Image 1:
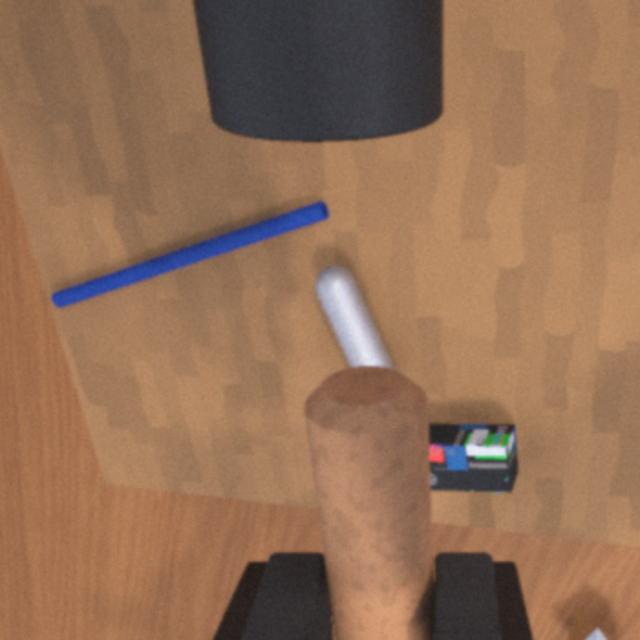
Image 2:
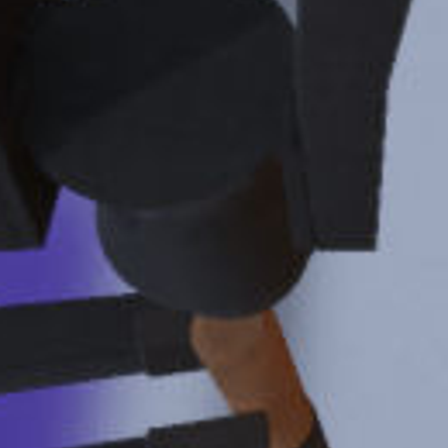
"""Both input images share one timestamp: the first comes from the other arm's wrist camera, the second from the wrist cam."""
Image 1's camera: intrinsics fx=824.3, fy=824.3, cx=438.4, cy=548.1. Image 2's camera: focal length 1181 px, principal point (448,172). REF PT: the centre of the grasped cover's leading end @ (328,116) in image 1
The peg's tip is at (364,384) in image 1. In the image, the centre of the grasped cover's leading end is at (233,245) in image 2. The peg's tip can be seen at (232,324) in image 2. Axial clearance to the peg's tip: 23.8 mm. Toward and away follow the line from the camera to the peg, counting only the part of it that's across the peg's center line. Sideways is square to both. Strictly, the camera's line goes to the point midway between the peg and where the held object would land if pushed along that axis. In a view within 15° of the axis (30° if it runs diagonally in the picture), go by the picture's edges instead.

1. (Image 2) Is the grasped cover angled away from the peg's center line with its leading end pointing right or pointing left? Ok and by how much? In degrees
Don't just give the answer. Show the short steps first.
Leading end at (233,245)
30 mm back along its center line: (186,138)
If it were straight, that would be at (187,134)
The difference has a component of 2.8 px left
At about 9.7 px/mm, that's 2.8 / 9.7 = 0.3 mm
Its tail end leans asin(0.3 / 30) = 1° that way, so its leading end points right
Final answer: 1° right
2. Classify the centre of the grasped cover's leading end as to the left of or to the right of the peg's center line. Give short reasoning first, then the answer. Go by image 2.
Leading end at (233,245), peg at (232,324)
Gap along the axis ≈ 23.8 mm
Pushed straight on, it lands at (259,309)
Its miss has a component of 31.0 px right
Scale that way ≈ 7.02 px/mm
Offset = 31.0 / 7.02 = 4.4 mm
Final answer: right
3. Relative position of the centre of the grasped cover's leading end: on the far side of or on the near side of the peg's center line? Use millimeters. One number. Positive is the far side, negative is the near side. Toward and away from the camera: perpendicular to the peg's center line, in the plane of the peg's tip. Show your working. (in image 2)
Image 2: leading end at (233,245), peg at (232,324)
Image 1: leading end at (328,116), peg at (364,384)
Let g be the gap along the axis, d the offset away from image 2's camera, and s the offset to the right in image 2
s ≈ 4.4 mm
In image 2 it looks 9.0 mm out along the axis: 0.37 g + 0.93 d - 0.03 s = 9.0
In image 1 it looks 23.2 mm out along the axis: 0.89 g - 0.07 d + 0.44 s = 23.2
Solving: g = 23.9 mm, d = 0.3 mm
Final answer: +0.3
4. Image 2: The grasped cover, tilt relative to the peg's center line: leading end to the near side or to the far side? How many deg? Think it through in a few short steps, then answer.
If it were straight, the grasped cover would be seen about 25° from end-on
It's seen about 24° from end-on
Its tail end leans 25 - 24 = 1° to the near side, so its leading end points to the far side
Final answer: 1° to the far side
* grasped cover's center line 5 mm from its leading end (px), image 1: (323,50)
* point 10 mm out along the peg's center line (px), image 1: (356,287)
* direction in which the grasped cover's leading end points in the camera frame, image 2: [0.00, 0.43, 0.90]
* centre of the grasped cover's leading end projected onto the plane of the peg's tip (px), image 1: (352,366)
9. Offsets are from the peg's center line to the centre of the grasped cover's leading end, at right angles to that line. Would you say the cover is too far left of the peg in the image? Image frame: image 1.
Yes
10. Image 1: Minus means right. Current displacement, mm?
1.1 mm
